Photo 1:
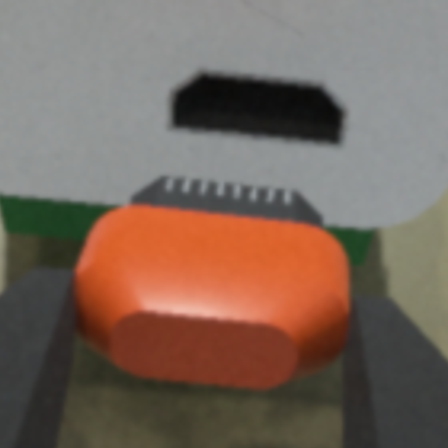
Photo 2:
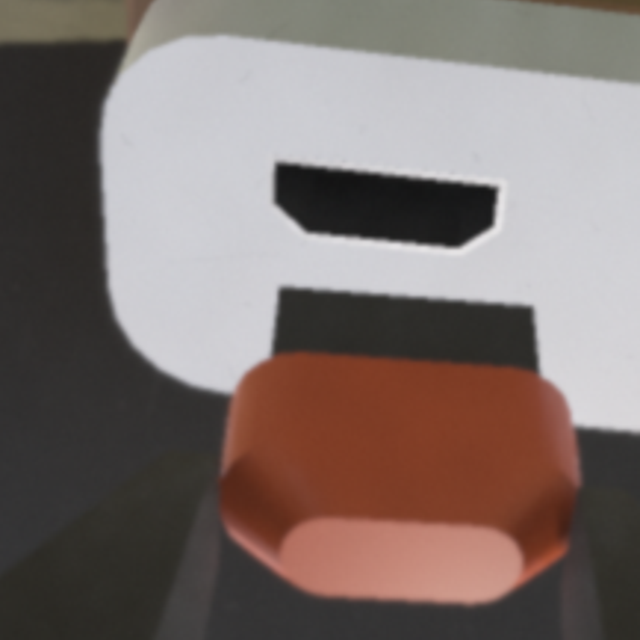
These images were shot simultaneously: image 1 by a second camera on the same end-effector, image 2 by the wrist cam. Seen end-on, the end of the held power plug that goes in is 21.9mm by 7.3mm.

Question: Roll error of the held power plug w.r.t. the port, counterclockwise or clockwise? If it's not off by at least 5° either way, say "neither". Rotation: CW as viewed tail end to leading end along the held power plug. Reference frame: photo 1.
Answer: neither

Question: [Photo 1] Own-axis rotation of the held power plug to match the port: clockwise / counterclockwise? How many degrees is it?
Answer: 0.1° clockwise

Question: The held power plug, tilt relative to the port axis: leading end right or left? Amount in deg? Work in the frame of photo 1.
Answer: 2.4° right

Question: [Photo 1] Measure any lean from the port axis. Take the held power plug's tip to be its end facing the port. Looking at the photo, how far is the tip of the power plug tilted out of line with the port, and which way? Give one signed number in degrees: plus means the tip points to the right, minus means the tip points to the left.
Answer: 2.4°

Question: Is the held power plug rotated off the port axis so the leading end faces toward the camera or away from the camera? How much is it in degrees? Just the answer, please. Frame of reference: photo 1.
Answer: 0.1° away

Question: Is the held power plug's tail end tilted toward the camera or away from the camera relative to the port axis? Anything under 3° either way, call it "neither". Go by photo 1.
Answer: neither

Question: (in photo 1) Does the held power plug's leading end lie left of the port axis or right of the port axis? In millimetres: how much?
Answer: 3 mm left

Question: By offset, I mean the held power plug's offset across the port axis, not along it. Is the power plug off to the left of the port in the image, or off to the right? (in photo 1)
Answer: It's off to the left.

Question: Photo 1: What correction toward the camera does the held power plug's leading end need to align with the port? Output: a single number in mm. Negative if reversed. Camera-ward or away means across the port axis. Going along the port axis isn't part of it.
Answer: 3

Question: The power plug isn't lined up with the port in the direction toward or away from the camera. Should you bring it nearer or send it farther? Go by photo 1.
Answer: Nearer
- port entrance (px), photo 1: [259, 108]
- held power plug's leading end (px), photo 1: [227, 211]
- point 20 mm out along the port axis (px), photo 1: [257, 168]
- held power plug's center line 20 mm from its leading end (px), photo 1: [213, 295]
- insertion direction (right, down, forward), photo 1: [-0.05, -0.52, 0.85]
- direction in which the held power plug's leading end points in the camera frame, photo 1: [-0.01, -0.52, 0.85]
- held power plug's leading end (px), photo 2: [405, 329]
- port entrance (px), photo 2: [385, 207]
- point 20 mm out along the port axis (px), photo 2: [372, 315]
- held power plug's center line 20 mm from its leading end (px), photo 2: [403, 470]
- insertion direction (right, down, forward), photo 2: [-0.03, -0.65, 0.76]
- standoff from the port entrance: 26 mm
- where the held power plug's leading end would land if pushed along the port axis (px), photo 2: [417, 185]
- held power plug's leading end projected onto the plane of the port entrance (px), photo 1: [234, 126]

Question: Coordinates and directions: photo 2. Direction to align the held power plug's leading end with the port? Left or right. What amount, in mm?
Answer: 3 mm left

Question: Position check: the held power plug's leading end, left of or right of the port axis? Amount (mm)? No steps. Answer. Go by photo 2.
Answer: 3 mm right
